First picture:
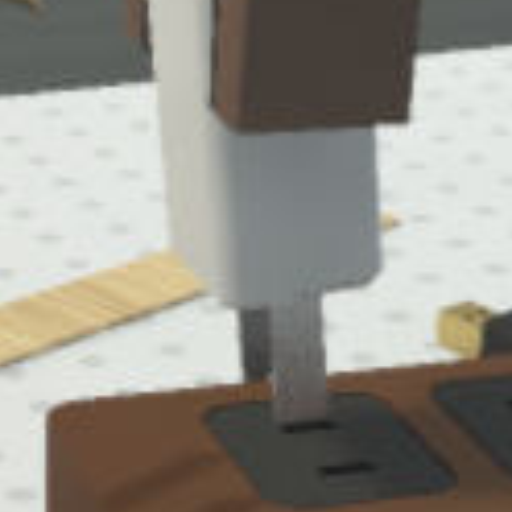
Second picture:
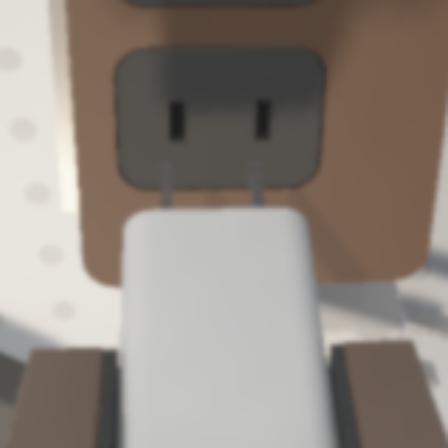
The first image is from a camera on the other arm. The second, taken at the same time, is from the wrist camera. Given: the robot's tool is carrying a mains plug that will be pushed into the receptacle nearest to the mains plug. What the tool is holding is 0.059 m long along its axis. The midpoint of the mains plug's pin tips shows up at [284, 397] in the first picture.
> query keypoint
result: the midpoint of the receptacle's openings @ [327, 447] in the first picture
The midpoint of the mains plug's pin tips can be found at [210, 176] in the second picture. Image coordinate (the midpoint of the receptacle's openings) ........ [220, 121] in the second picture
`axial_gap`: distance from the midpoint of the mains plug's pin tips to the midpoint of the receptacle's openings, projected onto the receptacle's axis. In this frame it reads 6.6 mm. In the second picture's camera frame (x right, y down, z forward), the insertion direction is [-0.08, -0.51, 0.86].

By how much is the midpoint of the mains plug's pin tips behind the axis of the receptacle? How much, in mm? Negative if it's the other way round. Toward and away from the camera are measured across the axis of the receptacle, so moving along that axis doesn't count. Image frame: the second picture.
5
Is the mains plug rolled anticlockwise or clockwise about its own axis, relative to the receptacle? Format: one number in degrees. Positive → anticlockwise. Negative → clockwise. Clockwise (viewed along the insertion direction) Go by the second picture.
0
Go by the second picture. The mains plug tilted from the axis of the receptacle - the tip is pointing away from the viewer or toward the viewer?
toward
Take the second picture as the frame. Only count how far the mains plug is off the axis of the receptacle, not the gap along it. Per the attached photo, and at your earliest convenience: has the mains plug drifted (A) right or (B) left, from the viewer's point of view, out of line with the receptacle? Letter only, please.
B
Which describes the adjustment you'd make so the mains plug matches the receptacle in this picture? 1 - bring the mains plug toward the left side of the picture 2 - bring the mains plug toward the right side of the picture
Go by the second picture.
2
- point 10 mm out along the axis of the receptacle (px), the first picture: [331, 372]
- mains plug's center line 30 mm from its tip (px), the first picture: [268, 167]
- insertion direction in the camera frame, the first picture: [-0.04, 0.92, 0.38]
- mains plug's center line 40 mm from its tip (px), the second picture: [222, 397]
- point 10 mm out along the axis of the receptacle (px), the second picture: [223, 158]
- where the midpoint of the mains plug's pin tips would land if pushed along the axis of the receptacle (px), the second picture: [209, 151]
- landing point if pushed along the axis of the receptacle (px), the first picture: [282, 446]
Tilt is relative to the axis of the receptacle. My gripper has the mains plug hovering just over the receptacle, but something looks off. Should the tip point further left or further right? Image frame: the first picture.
Further left.
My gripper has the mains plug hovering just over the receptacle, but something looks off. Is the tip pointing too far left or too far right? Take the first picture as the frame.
Too far right.
